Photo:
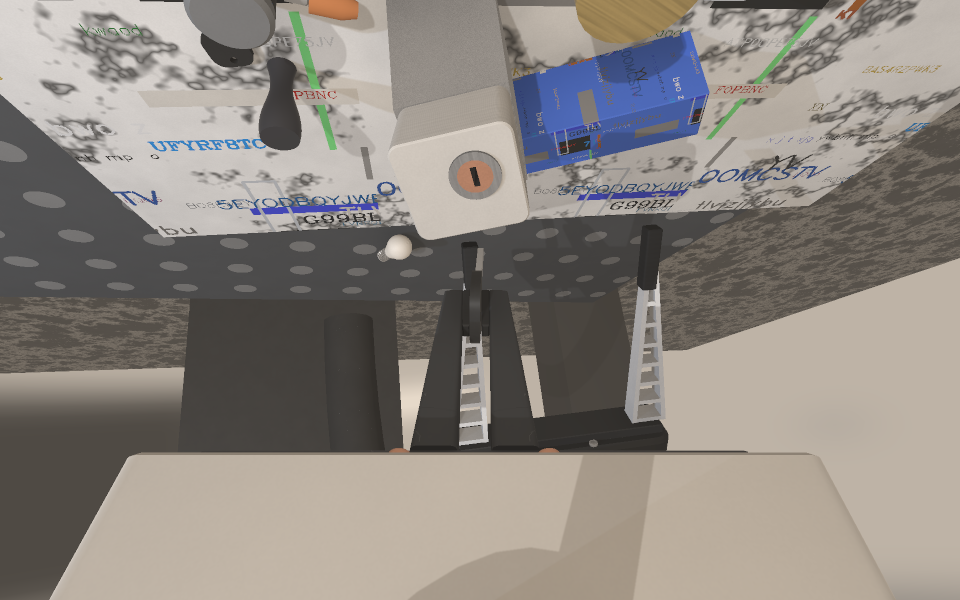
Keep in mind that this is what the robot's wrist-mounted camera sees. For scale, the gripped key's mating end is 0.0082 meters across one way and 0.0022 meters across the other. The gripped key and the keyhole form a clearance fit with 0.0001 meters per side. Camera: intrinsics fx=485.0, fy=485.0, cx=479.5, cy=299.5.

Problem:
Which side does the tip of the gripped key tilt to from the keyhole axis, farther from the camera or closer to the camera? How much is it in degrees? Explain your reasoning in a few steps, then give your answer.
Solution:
Tip at (480, 254)
50 mm back along its center line: (474, 320)
If it were straight, that would be at (480, 350)
The difference has a component of 26.1 px closer to the camera
At about 2.05 px/mm, that's 26.1 / 2.05 = 12.7 mm
Its back end leans asin(12.7 / 50) = 15° that way, so its tip points farther from the camera
Answer: farther, 15°

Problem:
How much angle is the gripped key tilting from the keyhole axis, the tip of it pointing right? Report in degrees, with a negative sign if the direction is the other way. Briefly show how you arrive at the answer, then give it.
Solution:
Tip at (480, 254)
50 mm back along its center line: (474, 320)
If it were straight, that would be at (480, 350)
The difference has a component of 6.1 px left
At about 3.1 px/mm, that's 6.1 / 3.1 = 2.0 mm
Its back end leans asin(2.0 / 50) = 2° that way, so its tip points right
Answer: 2

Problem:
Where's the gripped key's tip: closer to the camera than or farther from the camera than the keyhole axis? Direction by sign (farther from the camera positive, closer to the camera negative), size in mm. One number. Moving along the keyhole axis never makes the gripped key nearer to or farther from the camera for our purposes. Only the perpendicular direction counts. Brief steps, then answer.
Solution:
Tip at (480, 254), keyhole at (475, 176)
Gap along the axis ≈ 16.6 mm
Pushed straight in, it lands at (480, 230)
Its miss has a component of 53.0 px farther from the camera
Scale that way ≈ 2.08 px/mm
Offset = 53.0 / 2.08 = 25.5 mm
Answer: 25.5

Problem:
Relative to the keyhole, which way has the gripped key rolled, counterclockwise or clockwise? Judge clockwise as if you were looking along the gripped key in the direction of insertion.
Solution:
clockwise
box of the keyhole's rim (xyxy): [469, 166, 480, 186]
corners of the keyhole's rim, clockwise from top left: (469, 167), (475, 166), (480, 185), (474, 186)
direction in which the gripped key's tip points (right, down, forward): [0.04, -0.49, 0.87]
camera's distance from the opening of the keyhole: 19.6 cm
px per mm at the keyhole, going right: 2.6
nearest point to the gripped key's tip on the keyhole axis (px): (474, 200)
